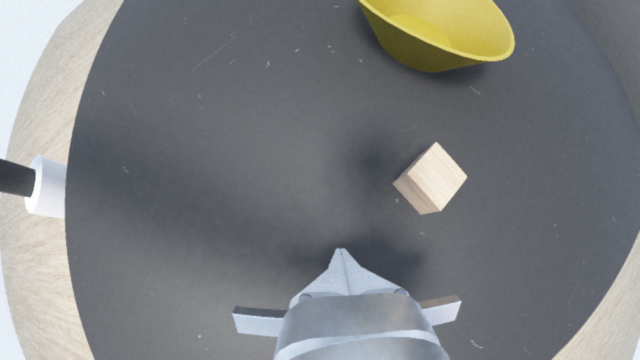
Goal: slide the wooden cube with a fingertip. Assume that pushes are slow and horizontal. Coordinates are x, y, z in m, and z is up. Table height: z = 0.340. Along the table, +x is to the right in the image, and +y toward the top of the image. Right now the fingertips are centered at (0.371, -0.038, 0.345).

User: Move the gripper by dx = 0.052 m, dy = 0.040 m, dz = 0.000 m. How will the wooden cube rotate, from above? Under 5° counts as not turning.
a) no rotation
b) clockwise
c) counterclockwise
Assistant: a
